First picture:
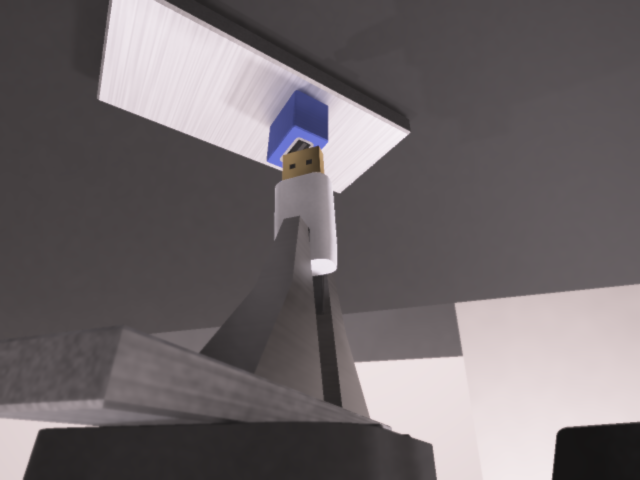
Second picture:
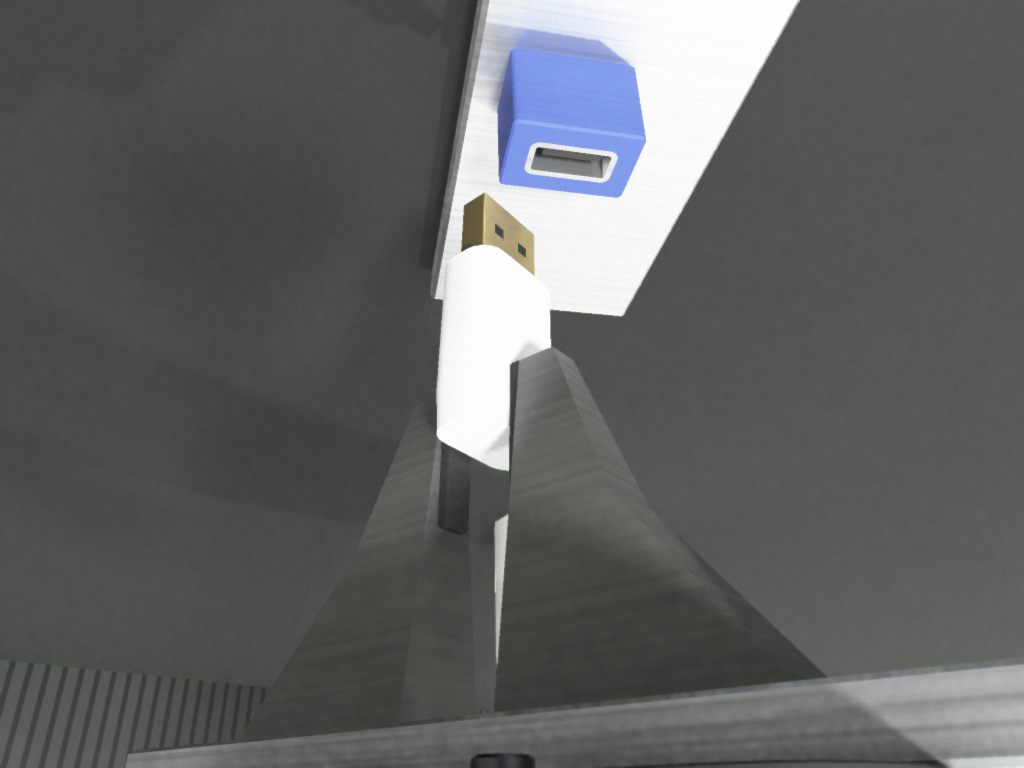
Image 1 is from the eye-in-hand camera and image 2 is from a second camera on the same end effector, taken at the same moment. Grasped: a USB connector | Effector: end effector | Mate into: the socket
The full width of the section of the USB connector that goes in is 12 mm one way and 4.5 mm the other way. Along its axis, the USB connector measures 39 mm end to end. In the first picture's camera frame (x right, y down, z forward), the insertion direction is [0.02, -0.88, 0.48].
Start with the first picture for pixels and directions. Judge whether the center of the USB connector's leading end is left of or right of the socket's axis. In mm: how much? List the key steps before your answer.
Tip at (302, 154), socket at (296, 152)
Gap along the axis ≈ 10.7 mm
Pushed straight in, it lands at (304, 128)
Its miss has a component of 6.6 px right
Scale that way ≈ 2.98 px/mm
Offset = 6.6 / 2.98 = 2.2 mm
=> 2.2 mm right

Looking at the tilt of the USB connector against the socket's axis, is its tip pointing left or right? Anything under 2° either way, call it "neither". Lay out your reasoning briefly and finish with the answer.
Tip at (302, 154)
20 mm back along its center line: (304, 208)
If it were straight, that would be at (300, 208)
The difference has a component of 4.0 px right
At about 3.53 px/mm, that's 4.0 / 3.53 = 1.1 mm
Its back end leans asin(1.1 / 20) = 3° that way, so its tip points left
=> left

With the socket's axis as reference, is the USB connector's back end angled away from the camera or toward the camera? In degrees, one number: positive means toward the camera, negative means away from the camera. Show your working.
Tip at (302, 154)
20 mm back along its center line: (304, 208)
If it were straight, that would be at (300, 208)
The difference has a component of 0.8 px toward the camera
At about 1.93 px/mm, that's 0.8 / 1.93 = 0.4 mm
Its back end leans asin(0.4 / 20) = 1° that way, so its tip points away from the camera
=> 1

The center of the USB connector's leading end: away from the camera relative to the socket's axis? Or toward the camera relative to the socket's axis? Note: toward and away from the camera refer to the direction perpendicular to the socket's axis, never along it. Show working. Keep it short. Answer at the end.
The first picture: tip at (302, 154), socket at (296, 152)
The second picture: tip at (499, 219), socket at (570, 162)
Let g be the gap along the axis, d the offset away from the first picture's camera, and s the offset to the right in the first picture
s ≈ 2.2 mm
In the first picture it looks 0.5 mm out along the axis: 0.75 g + 0.66 d - 0.01 s = 0.5
In the second picture it looks -11.6 mm across the axis (right is positive): 0.99 d - 0.15 s = -11.6
Solving: g = 10.7 mm, d = -11.4 mm
=> toward

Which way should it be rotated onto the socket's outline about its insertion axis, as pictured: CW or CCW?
CCW

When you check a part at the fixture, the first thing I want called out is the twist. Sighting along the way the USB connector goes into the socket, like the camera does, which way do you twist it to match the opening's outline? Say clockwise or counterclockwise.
counterclockwise

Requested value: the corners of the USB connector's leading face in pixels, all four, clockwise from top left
(282, 154), (318, 144), (323, 154), (287, 163)

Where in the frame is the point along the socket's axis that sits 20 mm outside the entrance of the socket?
(293, 199)

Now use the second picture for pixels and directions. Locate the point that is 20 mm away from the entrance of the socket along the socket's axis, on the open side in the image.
(579, 261)

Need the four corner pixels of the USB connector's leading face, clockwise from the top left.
(462, 204), (485, 190), (535, 234), (513, 246)

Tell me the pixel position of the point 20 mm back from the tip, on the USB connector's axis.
(497, 323)

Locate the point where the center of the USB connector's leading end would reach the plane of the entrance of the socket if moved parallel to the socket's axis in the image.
(498, 169)
